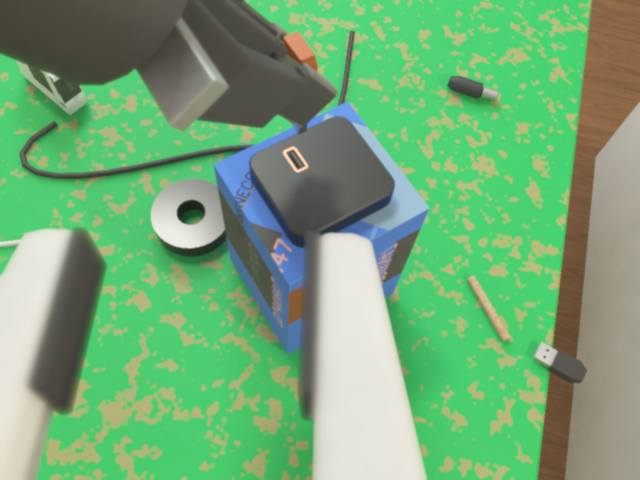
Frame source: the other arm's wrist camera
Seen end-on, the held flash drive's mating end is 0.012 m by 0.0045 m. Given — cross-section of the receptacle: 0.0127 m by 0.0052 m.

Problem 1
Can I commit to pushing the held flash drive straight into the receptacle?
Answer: Yes. It's lined up and straight, so push it straight in.

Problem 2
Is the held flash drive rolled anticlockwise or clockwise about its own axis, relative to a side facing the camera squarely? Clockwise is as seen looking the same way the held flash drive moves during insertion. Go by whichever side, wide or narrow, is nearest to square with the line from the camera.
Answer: anticlockwise

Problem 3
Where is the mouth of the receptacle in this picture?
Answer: (295, 159)

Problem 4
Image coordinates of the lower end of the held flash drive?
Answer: (296, 124)

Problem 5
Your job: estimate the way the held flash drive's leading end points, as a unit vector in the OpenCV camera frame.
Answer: [-0.05, 0.44, 0.90]

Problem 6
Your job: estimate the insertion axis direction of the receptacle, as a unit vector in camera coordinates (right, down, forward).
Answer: [-0.05, 0.44, 0.90]

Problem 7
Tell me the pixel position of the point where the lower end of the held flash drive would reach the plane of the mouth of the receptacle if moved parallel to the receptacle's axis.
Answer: (295, 159)

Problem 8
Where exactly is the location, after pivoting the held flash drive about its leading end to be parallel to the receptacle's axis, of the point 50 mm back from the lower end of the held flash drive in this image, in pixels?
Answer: (298, 47)
